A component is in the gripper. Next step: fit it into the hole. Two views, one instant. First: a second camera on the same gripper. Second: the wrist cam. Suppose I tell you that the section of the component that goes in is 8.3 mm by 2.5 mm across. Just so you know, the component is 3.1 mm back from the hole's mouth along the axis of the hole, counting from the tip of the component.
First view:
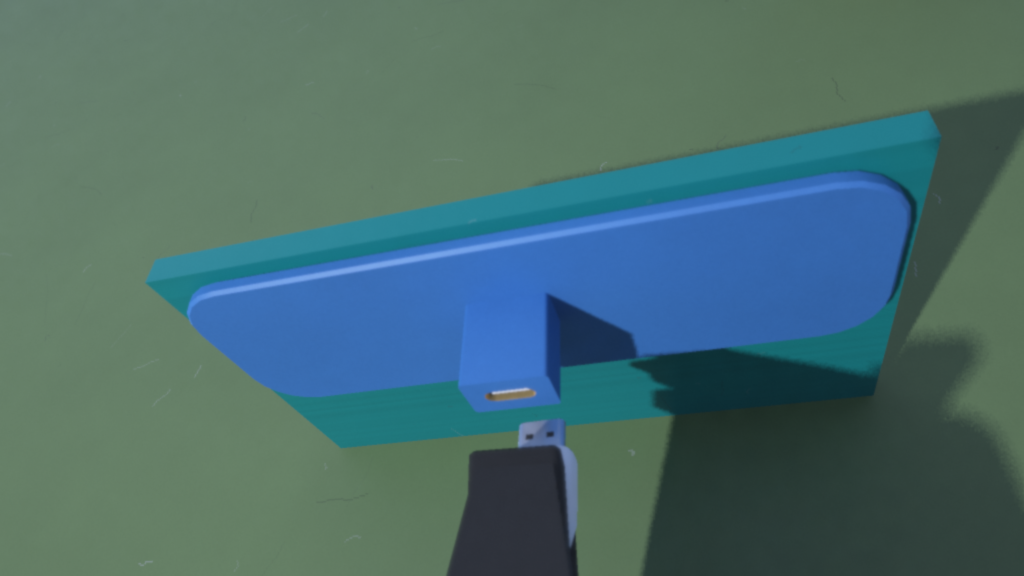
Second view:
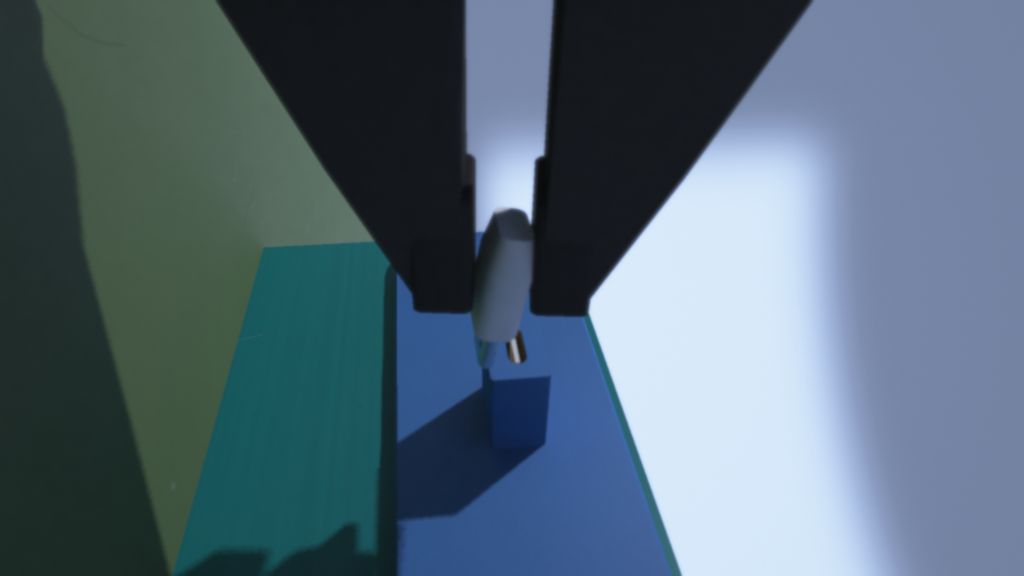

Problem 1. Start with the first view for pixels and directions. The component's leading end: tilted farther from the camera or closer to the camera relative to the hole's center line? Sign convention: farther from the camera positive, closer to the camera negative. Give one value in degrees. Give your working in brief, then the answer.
If it were straight, the component would be seen about 64° from end-on
It's seen about 54° from end-on
Its rear end leans 64 - 54 = 10° closer to the camera, so its leading end points farther from the camera
So: 10

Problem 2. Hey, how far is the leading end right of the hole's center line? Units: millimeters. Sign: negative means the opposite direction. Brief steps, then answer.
Leading end at (542, 423), hole at (510, 395)
Gap along the axis ≈ 3.1 mm
Pushed straight in, it lands at (542, 408)
Its miss has a component of 32.9 px right
Scale that way ≈ 5.74 px/mm
Offset = 32.9 / 5.74 = 5.7 mm
So: 5.7

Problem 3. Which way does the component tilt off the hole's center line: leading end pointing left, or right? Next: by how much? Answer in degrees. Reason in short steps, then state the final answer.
Leading end at (542, 423)
10 mm back along its center line: (540, 474)
If it were straight, that would be at (542, 479)
The difference has a component of 2.4 px left
At about 6.09 px/mm, that's 2.4 / 6.09 = 0.4 mm
Its rear end leans asin(0.4 / 10) = 2° that way, so its leading end points right
So: Right, 2°

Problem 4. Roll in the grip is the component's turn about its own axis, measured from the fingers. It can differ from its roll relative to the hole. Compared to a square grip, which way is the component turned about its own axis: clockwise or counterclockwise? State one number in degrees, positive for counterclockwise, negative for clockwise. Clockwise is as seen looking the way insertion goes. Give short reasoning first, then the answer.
Across its leading end, its midline runs from (520, 426) to (565, 420)
Square in the fingers, that would run from (519, 424) to (566, 423)
So it's rolled about 9° counterclockwise
So: 9

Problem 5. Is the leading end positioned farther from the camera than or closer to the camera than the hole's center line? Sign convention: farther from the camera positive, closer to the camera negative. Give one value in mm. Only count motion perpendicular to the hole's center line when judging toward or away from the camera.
4.5

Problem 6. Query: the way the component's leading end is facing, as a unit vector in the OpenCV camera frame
[0.07, -0.68, 0.73]

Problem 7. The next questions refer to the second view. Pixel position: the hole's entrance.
(515, 345)

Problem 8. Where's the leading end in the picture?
(483, 351)

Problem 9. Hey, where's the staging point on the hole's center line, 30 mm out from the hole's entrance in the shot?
(520, 188)

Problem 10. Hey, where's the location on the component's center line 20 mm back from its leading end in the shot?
(507, 249)

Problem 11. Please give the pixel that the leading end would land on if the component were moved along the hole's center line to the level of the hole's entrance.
(483, 365)
